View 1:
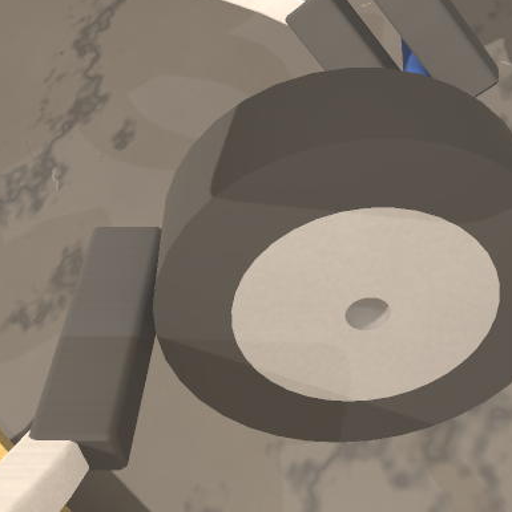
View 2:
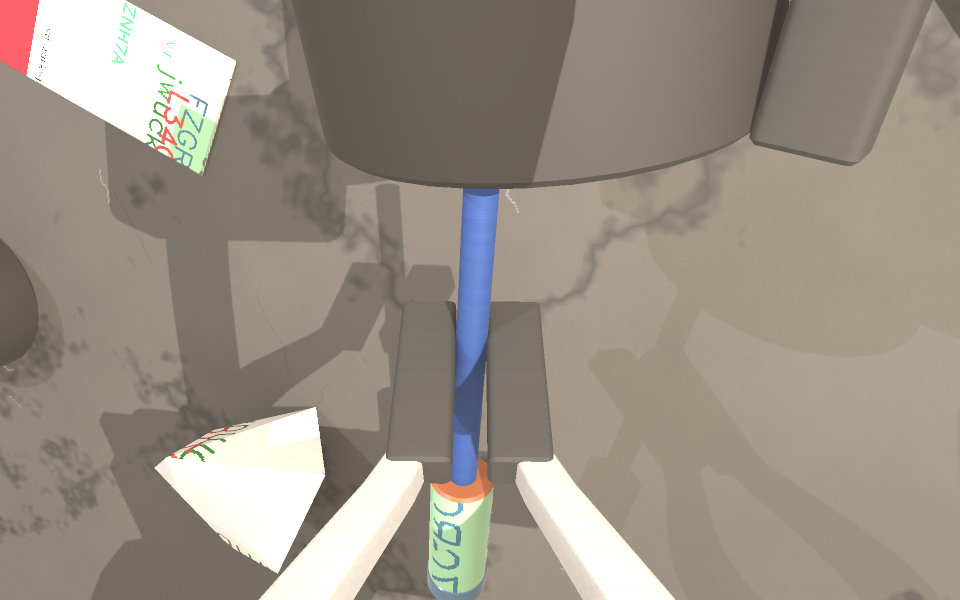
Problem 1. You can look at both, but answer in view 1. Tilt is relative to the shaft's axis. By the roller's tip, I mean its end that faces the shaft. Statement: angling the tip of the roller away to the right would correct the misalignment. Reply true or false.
true
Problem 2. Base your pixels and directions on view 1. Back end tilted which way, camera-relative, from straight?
Toward the camera.
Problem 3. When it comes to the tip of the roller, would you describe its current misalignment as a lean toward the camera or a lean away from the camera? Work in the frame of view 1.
Away
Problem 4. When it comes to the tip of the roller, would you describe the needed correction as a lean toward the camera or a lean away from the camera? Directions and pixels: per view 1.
Toward
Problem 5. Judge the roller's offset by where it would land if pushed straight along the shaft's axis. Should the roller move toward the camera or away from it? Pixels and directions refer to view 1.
away
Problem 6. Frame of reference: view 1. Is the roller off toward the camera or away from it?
toward
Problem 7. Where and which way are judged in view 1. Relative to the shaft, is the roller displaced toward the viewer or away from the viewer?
Toward the viewer
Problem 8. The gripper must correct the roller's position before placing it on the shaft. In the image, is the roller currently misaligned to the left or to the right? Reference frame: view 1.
To the left
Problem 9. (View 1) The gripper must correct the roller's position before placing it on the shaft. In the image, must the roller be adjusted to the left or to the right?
To the right
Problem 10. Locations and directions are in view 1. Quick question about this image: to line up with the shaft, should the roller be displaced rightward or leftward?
It should be displaced rightward.
